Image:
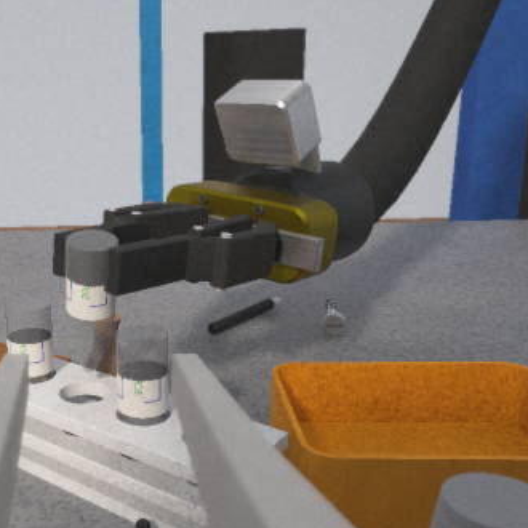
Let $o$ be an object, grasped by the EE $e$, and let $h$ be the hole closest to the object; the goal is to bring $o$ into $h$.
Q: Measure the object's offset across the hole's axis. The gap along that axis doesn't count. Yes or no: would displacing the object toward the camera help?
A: Yes
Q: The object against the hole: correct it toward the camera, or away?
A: toward the camera
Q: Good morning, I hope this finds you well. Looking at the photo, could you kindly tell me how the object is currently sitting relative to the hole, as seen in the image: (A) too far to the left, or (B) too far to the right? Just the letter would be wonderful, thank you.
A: B
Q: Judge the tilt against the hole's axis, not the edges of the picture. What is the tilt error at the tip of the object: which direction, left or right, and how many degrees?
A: Left, 3°
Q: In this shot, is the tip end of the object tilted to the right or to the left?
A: It's tilted to the left.
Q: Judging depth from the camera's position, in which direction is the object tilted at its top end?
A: Toward the camera's position
